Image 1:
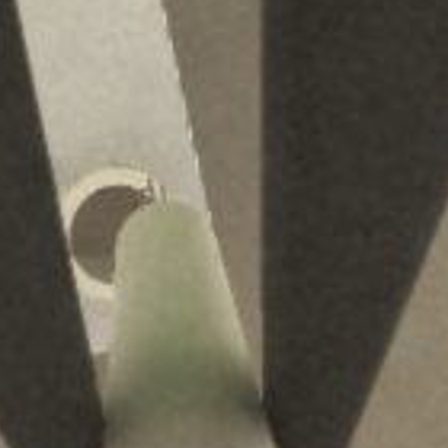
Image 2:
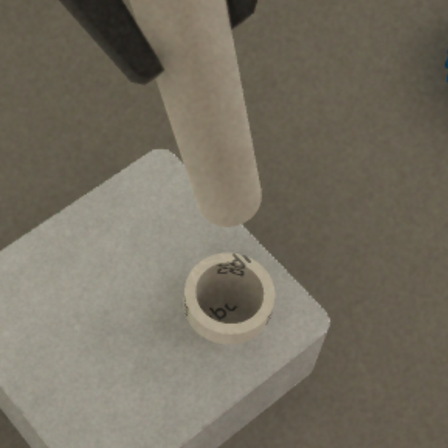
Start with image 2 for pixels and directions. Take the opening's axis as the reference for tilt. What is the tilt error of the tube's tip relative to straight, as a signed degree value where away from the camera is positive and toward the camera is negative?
+9°
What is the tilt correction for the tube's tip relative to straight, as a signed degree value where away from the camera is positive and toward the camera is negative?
-9°
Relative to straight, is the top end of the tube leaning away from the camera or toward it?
It leans 9 degrees toward the camera.
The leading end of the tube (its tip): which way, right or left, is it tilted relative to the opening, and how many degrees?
Right, 9°
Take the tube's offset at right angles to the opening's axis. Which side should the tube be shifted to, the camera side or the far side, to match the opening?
The camera side, 3.4 mm.
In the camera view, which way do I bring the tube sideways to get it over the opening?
To the right
